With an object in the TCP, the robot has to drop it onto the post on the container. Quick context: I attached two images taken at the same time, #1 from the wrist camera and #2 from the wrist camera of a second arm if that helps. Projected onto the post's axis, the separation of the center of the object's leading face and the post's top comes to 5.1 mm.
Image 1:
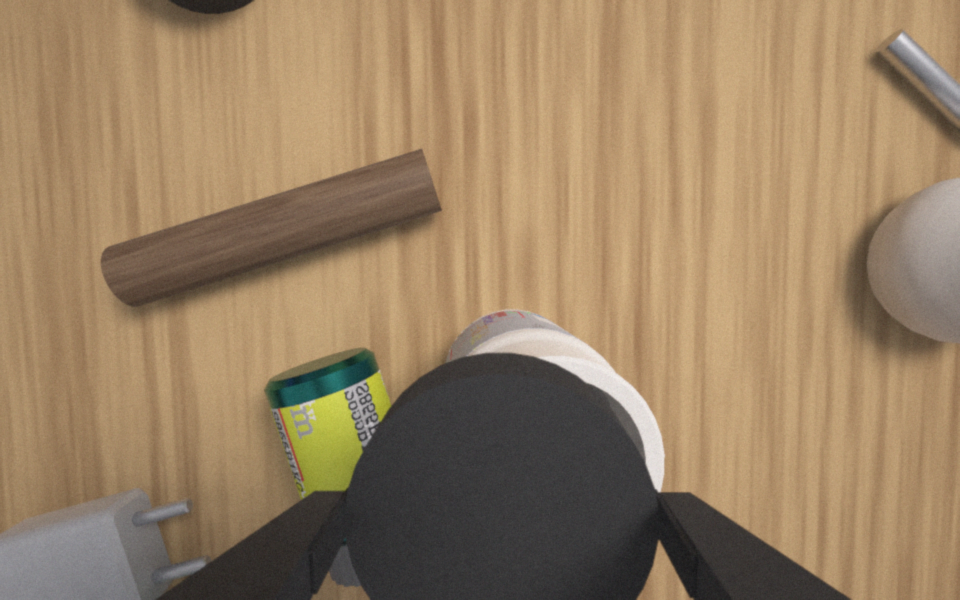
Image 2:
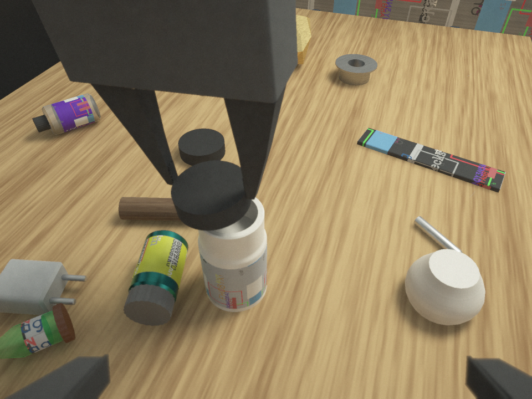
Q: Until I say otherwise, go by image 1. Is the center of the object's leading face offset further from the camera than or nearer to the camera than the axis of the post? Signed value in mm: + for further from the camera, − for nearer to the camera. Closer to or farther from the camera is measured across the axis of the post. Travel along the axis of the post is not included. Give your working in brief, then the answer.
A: Image 1: leading end at (499, 481), post at (554, 469)
Image 2: leading end at (213, 202), post at (230, 212)
Let g be the gap along the axis, d the offset away from image 1's camera, and s the offset to the right in image 1
s ≈ -9.7 mm
In image 1 it looks -1.9 mm out along the axis: 0.42 g + 0.9 d + 0.11 s = -1.9
In image 2 it looks 7.0 mm out along the axis: 0.7 g - 0.7 d - 0.11 s = 7.0
Solving: g = 5.1 mm, d = -3.3 mm
=> -3.3
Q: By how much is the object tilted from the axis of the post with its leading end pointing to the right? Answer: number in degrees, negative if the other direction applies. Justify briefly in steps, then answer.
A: Leading end at (499, 481)
10 mm back along its center line: (500, 513)
If it were straight, that would be at (505, 510)
The difference has a component of 5.9 px to the left
At about 6.66 px/mm, that's 5.9 / 6.66 = 0.9 mm
Its rear end leans asin(0.9 / 10) = 5° that way, so its leading end points to the right
=> 5
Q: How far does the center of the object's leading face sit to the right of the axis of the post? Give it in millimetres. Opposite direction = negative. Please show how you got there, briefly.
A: Leading end at (499, 481), post at (554, 469)
Gap along the axis ≈ 5.1 mm
Pushed straight on, it lands at (497, 469)
Its miss has a component of 54.1 px to the left
Scale that way ≈ 5.55 px/mm
Offset = 54.1 / 5.55 = 9.7 mm
=> -9.7
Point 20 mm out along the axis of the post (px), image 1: (580, 525)
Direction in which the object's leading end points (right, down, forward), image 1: [0.03, -0.13, 0.99]
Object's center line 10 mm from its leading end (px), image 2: (210, 190)
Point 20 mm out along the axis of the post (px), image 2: (228, 187)
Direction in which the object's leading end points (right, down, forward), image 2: [0.09, 0.70, 0.71]
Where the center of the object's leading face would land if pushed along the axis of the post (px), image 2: (214, 208)
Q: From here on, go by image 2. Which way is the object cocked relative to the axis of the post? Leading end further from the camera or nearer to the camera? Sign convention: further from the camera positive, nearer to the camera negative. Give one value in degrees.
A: 1
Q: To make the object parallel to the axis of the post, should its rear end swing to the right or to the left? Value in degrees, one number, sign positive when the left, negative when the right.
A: -5
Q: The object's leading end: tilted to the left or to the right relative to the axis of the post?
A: Right
